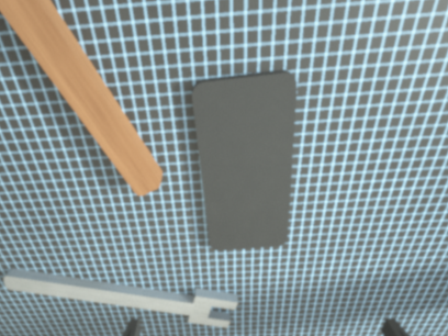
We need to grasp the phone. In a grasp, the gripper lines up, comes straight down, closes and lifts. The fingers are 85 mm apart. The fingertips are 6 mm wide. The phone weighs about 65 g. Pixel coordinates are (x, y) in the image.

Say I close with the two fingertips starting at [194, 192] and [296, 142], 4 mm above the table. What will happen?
It's held firmly, and lifts cleanly.
